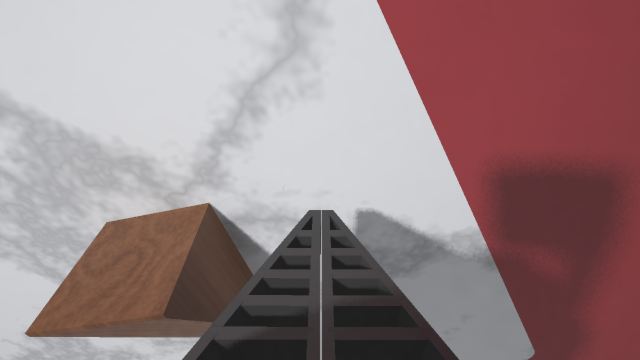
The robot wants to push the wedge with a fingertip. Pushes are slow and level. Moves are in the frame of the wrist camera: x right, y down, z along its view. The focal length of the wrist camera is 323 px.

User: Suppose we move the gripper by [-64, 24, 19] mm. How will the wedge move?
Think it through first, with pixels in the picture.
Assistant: The push goes from [321, 229] to [146, 287].
In the picture, it goes mostly left.
The center of mass is at [183, 293]. Projected to the push's height, it's at [176, 310].
The push's line passes above the center of mass.
Pushing left, above the center of mass, turns it counterclockwise.
Answer: It slides, and turns counterclockwise by about 30° (seen from above).
